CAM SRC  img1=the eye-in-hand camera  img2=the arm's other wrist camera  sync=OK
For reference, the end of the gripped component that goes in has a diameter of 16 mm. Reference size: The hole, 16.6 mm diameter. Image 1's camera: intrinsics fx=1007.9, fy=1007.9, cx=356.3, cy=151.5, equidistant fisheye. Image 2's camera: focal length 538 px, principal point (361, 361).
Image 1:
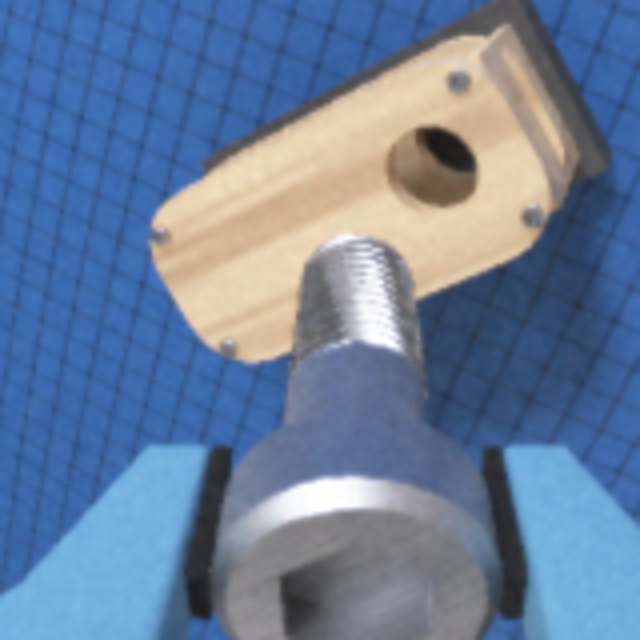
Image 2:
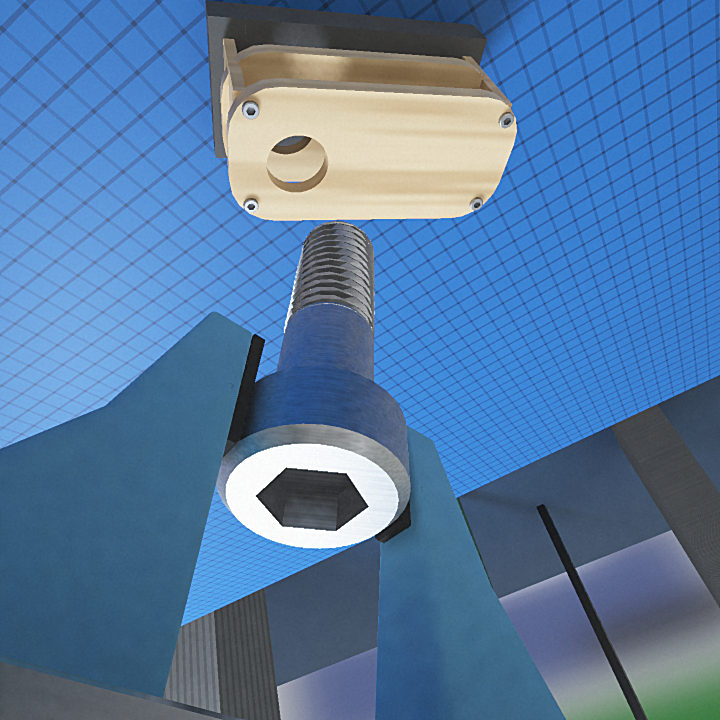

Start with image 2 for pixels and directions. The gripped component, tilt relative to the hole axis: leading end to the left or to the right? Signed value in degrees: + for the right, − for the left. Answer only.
+12

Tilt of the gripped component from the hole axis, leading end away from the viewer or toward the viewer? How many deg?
Away, 14°

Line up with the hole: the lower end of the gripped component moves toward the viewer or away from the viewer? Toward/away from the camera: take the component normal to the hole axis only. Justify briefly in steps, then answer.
Image 2: leading end at (338, 252), hole at (297, 165)
Image 1: leading end at (356, 284), hole at (431, 171)
Let g be the gap along the axis, d the offset away from image 2's camera, and s the offset to the right in image 2
s ≈ 2.9 mm
In image 2 it looks 19.4 mm out along the axis: 0.52 g + 0.85 d - 0.02 s = 19.4
In image 1 it looks 1.8 mm across the axis (right is positive): -1.0 d - 0.06 s = 1.8
Solving: g = 40.6 mm, d = -2.0 mm
=> Away

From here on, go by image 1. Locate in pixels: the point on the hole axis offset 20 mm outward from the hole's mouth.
(399, 211)

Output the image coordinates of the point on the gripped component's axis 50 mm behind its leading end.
(356, 505)

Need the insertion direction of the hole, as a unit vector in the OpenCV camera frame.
[0.32, -0.29, 0.90]

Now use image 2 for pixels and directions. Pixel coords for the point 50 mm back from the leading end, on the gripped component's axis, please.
(320, 419)

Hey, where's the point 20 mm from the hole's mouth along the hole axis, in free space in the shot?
(311, 209)

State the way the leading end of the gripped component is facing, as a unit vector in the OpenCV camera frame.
[0.02, -0.64, 0.77]

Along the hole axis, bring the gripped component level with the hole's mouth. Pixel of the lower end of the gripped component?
(306, 155)

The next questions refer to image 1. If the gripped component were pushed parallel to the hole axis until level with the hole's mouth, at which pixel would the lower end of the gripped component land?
(430, 190)

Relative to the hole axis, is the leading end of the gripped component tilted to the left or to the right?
Left

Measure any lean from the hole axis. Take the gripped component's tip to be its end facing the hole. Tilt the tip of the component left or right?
Right
